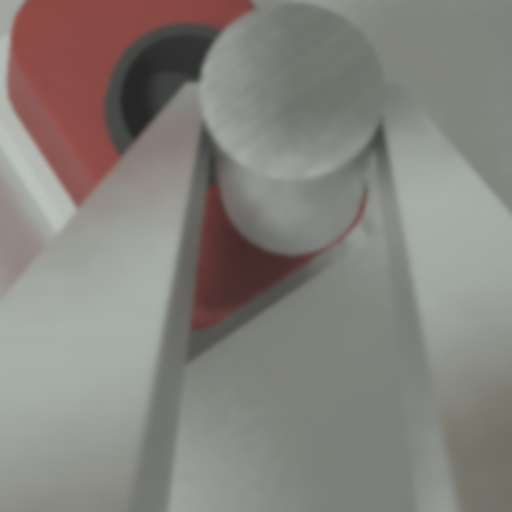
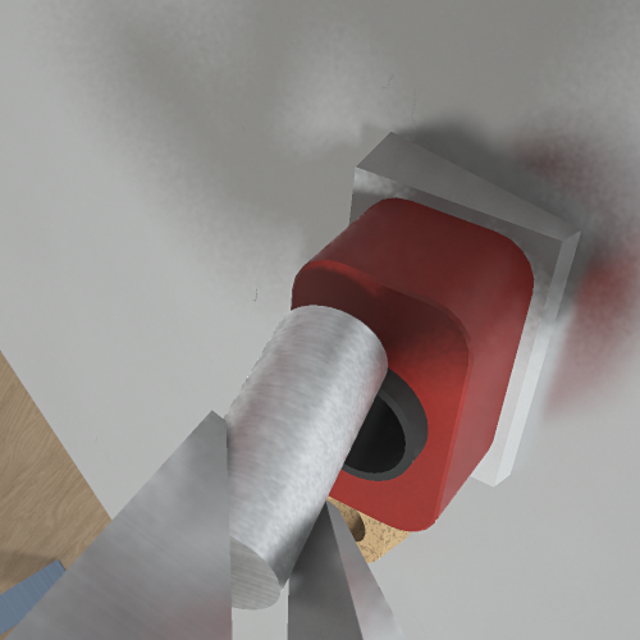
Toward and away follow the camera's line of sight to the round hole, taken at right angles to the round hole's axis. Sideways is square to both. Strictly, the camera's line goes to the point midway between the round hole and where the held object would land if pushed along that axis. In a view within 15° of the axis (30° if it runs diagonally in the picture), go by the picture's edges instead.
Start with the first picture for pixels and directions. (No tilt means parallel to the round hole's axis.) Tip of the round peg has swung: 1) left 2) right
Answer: 2
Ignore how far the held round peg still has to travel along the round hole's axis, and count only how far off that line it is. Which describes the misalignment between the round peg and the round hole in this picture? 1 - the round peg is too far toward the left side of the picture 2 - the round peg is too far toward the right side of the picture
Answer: 2
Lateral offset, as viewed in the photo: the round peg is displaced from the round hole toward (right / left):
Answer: Right
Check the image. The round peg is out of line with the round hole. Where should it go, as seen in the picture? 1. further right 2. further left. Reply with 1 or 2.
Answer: 2
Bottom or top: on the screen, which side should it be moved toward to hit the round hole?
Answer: top
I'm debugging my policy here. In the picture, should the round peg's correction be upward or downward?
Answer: Upward
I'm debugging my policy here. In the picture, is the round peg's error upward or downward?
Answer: Downward
